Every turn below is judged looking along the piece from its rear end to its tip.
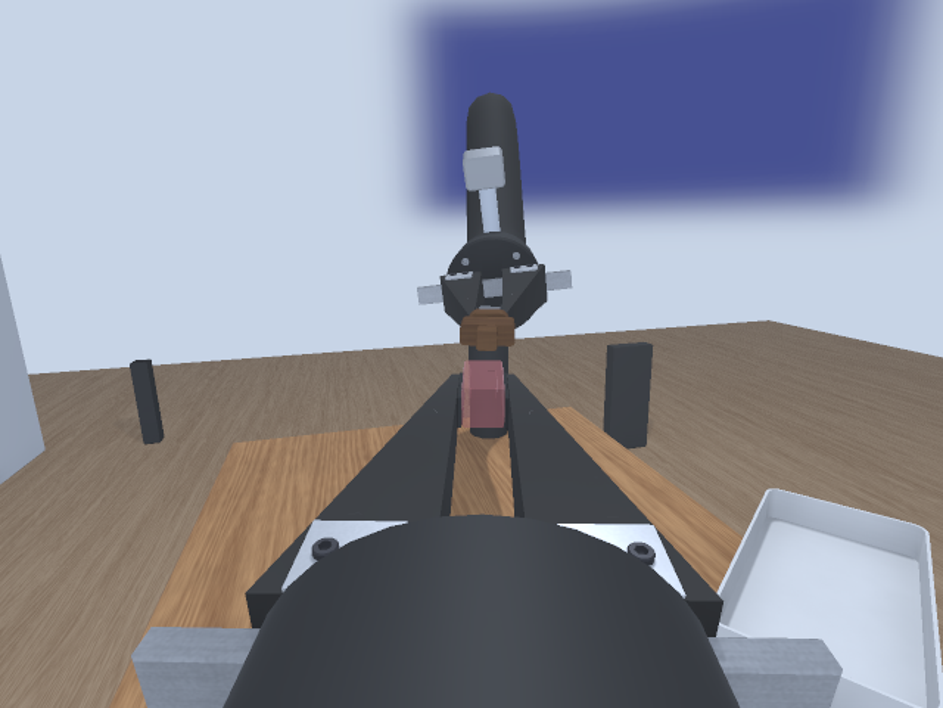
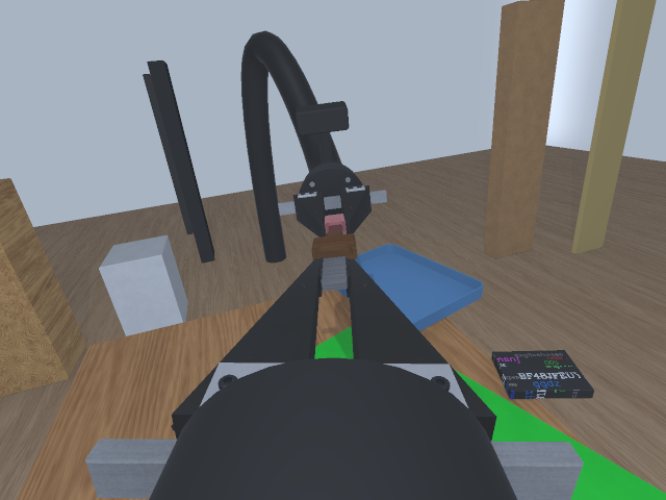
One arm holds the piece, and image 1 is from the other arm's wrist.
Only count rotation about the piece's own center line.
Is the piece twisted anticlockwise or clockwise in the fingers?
Anticlockwise
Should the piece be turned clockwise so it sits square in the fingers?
Yes
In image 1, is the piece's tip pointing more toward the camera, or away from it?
Toward
